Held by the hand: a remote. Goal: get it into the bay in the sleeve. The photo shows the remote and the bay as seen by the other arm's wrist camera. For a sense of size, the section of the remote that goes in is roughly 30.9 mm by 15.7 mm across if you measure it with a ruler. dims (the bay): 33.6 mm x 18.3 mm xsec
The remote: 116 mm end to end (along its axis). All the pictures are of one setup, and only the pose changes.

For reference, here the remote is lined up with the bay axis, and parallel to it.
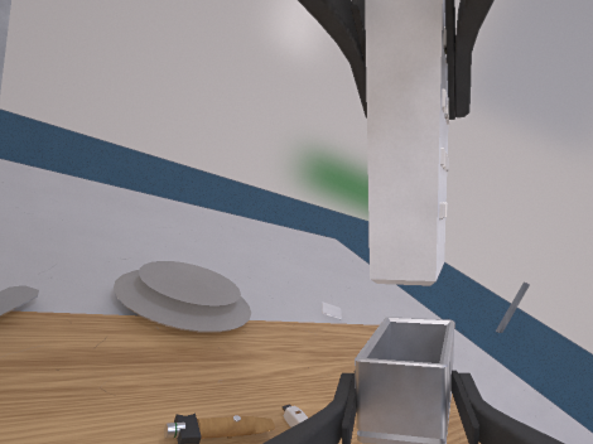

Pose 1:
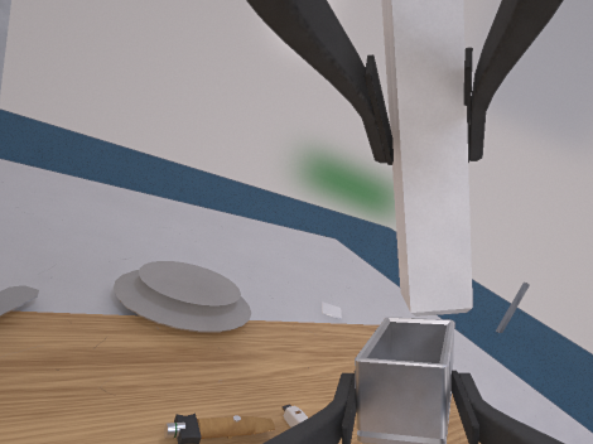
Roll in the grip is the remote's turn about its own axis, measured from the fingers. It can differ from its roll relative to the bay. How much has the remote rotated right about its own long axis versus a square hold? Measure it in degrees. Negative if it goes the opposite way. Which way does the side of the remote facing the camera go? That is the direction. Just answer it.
14.3
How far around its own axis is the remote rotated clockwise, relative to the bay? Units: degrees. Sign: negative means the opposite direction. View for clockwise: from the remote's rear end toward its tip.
-14.4
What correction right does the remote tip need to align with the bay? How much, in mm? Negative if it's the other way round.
-5.9
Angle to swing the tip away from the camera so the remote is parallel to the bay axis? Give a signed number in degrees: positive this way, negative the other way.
2.8
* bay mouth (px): (411, 336)

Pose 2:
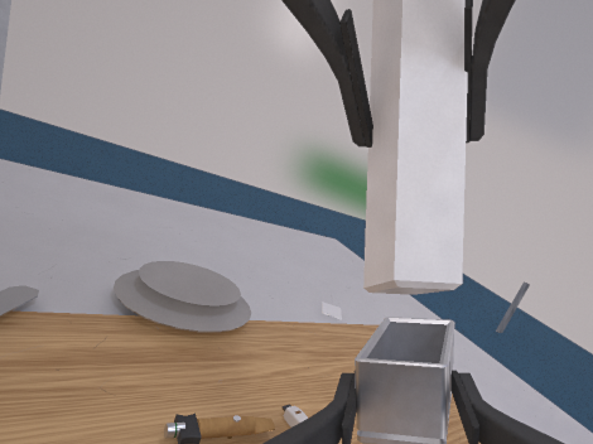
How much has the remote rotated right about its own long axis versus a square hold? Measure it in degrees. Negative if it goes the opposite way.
26.5
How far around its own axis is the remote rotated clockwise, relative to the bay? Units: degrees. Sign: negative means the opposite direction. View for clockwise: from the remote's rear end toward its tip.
-26.5
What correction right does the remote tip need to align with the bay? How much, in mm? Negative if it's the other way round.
1.3
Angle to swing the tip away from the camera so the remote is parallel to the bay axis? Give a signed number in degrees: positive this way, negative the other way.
15.9
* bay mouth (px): (411, 336)

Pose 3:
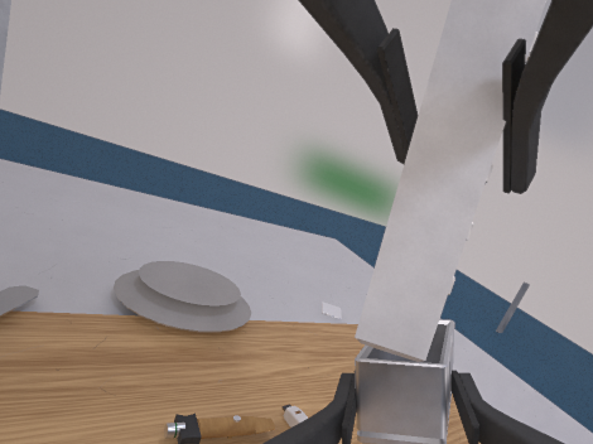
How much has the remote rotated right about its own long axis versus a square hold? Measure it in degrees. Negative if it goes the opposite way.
21.3
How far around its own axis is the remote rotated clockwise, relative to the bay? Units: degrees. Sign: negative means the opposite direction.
-2.7
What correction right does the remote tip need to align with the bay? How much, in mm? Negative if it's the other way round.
3.7
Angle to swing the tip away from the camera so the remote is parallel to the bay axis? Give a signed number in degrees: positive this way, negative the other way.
1.1
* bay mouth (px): (411, 336)

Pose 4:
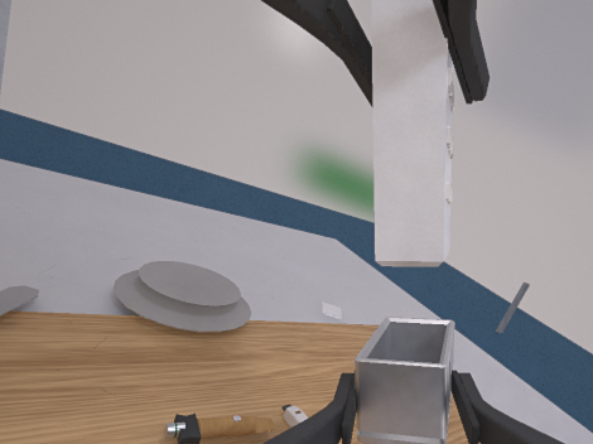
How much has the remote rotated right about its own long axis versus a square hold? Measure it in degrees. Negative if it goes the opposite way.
16.4
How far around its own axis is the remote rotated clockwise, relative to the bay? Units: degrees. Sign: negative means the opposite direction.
-0.5
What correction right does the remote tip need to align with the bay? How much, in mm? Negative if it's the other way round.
-1.4
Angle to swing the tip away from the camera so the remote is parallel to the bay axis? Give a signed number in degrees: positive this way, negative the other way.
3.3
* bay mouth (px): (411, 336)

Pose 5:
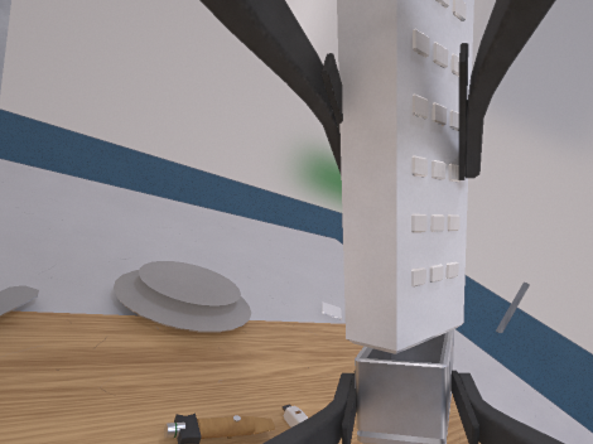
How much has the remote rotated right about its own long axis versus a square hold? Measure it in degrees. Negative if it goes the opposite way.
-26.8
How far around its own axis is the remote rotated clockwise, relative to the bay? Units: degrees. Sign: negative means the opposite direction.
26.8
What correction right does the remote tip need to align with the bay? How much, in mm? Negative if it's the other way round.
0.7
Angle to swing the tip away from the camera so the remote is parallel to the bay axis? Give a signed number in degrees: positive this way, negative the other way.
2.7
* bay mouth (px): (411, 336)

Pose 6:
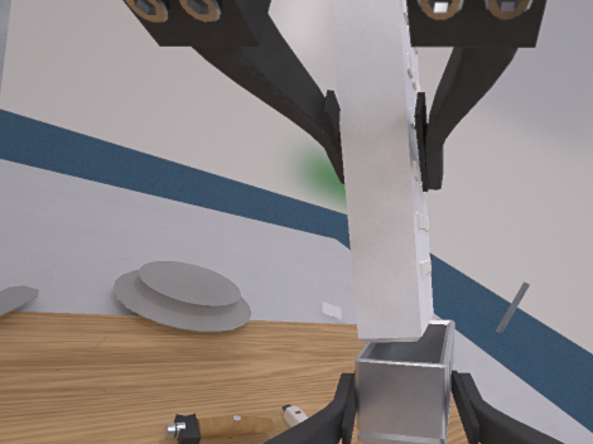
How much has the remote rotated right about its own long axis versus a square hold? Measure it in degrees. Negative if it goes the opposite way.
-0.8
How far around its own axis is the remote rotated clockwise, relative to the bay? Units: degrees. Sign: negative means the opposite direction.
0.0
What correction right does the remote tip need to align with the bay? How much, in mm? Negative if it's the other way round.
2.9
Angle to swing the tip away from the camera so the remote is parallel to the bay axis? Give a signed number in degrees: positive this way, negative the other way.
6.5
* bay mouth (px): (411, 336)

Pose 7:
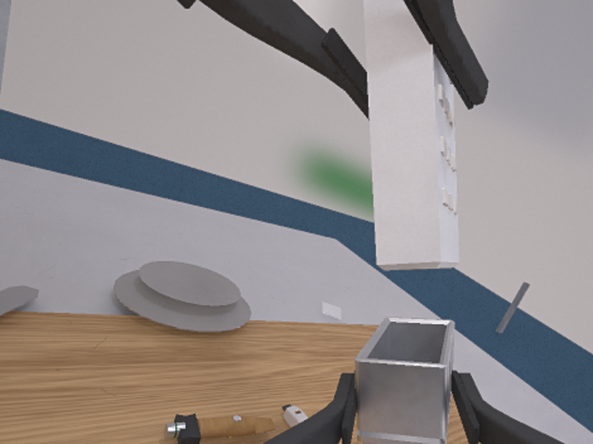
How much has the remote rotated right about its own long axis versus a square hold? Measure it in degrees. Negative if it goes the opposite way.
25.0
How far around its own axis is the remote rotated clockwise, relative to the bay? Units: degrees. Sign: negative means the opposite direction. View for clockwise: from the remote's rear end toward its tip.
6.1
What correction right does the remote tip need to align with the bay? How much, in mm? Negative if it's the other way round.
-3.0
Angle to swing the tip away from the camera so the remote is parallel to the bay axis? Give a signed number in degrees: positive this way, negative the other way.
9.8
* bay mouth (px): (411, 336)
